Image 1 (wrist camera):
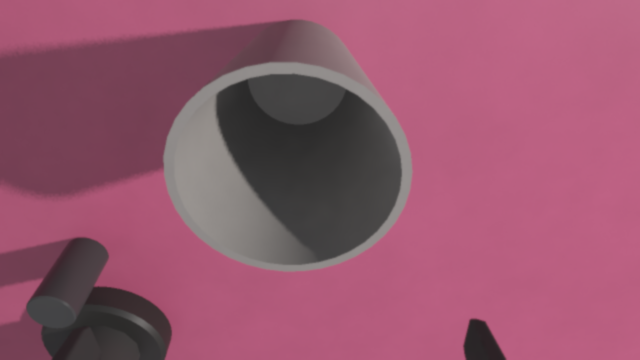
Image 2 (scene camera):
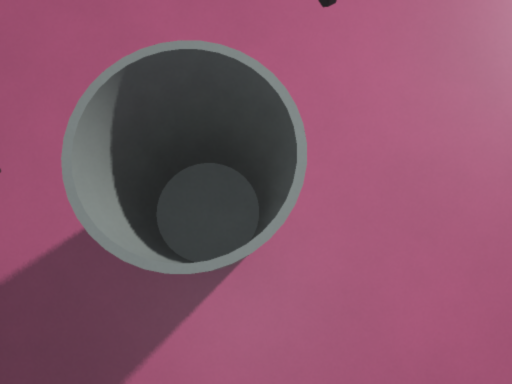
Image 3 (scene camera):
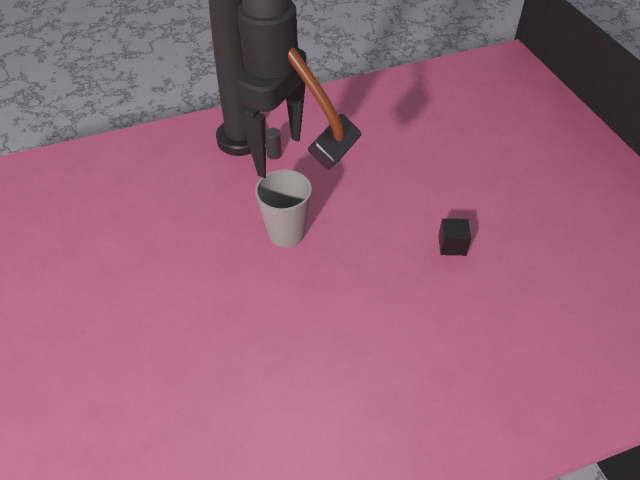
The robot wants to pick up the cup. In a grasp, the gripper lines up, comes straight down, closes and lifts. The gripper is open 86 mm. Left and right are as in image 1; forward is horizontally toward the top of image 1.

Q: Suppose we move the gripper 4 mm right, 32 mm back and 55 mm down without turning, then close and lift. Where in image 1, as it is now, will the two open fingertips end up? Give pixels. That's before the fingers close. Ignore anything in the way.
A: (190, 272) and (421, 267)

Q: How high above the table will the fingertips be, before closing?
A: 111 mm

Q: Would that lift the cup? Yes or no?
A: No

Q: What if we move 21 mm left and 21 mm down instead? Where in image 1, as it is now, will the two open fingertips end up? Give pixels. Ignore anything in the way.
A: (49, 276) and (367, 269)

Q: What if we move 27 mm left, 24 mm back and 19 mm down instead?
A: (51, 340) and (342, 334)
